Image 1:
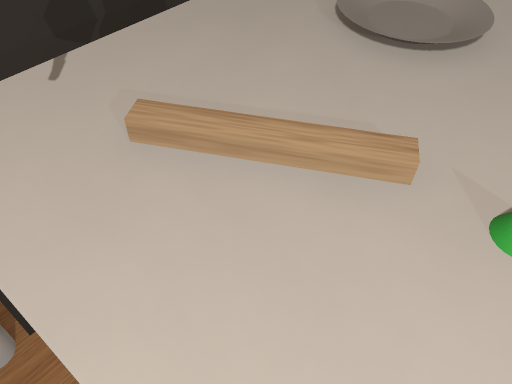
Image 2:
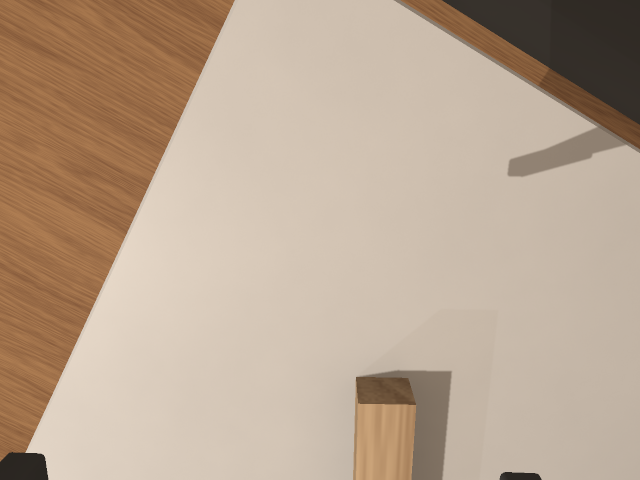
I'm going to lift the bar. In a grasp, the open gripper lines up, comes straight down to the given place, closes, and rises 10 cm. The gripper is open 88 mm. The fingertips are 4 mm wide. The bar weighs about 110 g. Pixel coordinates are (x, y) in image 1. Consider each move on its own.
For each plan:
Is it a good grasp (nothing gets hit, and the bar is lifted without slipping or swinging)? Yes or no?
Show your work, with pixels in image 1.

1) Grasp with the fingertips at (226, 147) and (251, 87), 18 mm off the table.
Way in: clear.
The fingers overlap it by 7 mm from their tips.
Width at the pads: 29 mm
Once gripped, the pads press on it about 5° from head-on.
Weight: about 110 g
Center of mass: (268, 139), 29 mm horizontally from the middle of where it's gripped
The pads can hold that.
Answer: Yes

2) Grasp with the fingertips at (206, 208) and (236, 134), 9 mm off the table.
Way in: a finger hits the bar at (240, 119).
Answer: No

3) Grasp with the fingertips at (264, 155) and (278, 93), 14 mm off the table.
Way in: clear.
The fingers overlap it by 12 mm from their tips.
Width at the pads: 29 mm
Once gripped, the pads press on it head-on.
Weight: about 110 g
Center of mass: (268, 139), 1 mm horizontally from the middle of where it's gripped
The pads can hold that.
Answer: Yes
